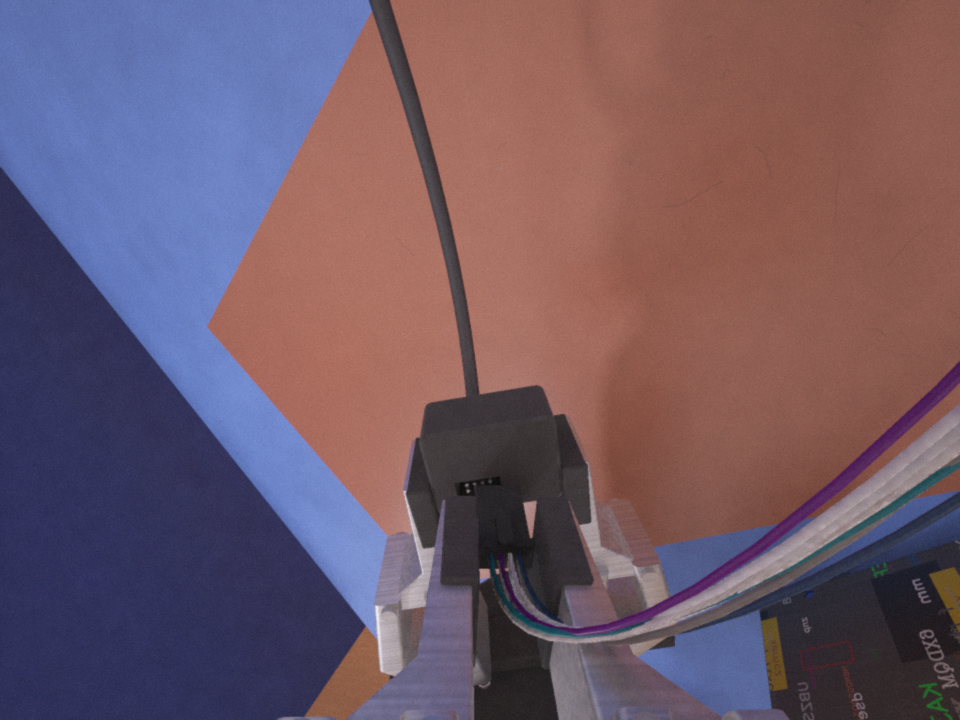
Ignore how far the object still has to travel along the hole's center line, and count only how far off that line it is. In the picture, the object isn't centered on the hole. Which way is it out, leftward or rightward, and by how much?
Rightward, 4.4 mm
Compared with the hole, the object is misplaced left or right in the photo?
Right
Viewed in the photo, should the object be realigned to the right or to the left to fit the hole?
Left
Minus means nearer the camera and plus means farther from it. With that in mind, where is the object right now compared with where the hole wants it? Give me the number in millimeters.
+1.3 mm
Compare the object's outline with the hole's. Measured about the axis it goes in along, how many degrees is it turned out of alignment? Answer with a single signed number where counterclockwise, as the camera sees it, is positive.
-12 degrees
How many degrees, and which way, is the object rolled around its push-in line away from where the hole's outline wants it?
12° clockwise.
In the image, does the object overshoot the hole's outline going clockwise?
Yes.
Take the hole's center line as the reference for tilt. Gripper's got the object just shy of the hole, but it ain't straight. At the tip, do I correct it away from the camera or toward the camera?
Away
